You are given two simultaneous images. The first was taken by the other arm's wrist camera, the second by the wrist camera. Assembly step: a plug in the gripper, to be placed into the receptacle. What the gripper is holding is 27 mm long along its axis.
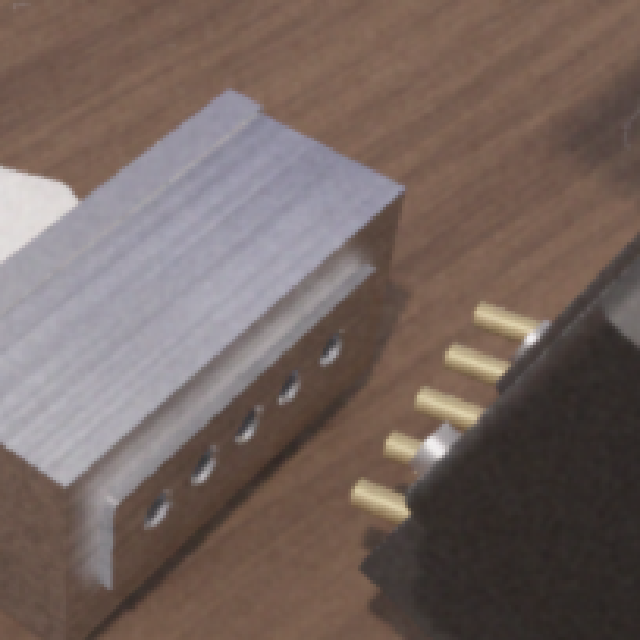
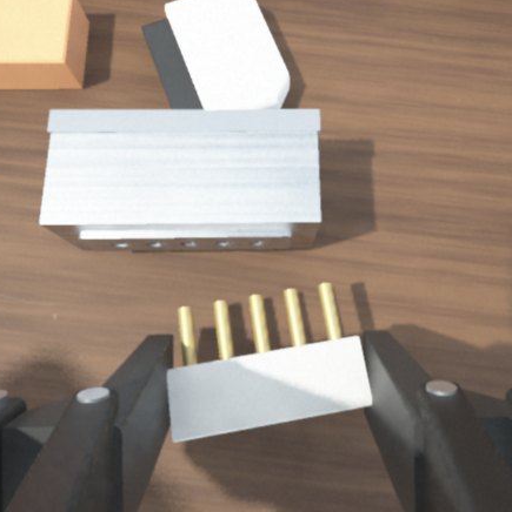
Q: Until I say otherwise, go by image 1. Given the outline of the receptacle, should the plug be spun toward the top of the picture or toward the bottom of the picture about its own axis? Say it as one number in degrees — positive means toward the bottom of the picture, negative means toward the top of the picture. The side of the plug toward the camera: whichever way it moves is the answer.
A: 0

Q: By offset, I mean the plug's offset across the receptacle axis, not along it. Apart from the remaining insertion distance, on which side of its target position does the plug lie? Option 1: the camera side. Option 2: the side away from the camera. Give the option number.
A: 2

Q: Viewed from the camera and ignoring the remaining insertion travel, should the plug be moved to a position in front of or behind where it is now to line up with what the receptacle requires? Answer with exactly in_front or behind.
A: in_front

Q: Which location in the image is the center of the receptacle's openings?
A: (249, 424)

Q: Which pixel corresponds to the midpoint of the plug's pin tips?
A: (420, 399)

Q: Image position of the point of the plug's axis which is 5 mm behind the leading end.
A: (462, 415)

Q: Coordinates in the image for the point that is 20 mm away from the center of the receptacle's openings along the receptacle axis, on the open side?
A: (400, 519)

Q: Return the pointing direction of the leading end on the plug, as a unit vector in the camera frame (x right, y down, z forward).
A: [-0.82, -0.35, 0.45]

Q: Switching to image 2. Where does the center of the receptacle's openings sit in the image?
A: (189, 244)

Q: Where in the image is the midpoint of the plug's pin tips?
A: (255, 296)

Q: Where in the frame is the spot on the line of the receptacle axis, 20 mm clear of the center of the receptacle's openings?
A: (186, 333)

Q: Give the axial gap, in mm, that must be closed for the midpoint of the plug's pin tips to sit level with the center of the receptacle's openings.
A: 12 mm

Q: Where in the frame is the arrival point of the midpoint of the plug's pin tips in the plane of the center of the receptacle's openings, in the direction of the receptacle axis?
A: (255, 242)

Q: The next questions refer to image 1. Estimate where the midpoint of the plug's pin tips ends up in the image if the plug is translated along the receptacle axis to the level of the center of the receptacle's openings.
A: (330, 346)
